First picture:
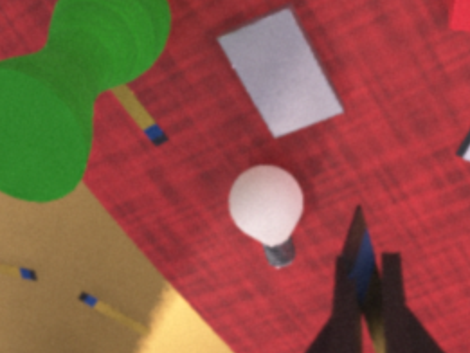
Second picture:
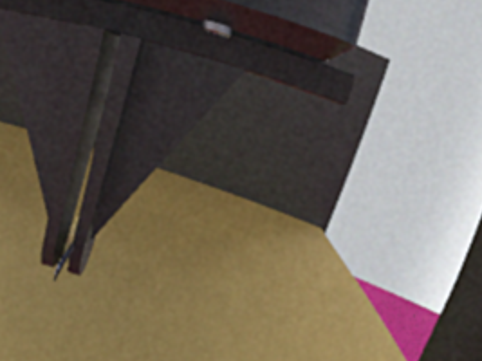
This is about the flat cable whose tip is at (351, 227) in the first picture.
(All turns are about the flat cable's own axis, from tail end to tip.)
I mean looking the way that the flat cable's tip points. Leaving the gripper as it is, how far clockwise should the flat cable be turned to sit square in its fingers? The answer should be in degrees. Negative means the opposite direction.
+15
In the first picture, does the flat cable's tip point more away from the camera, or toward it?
Toward
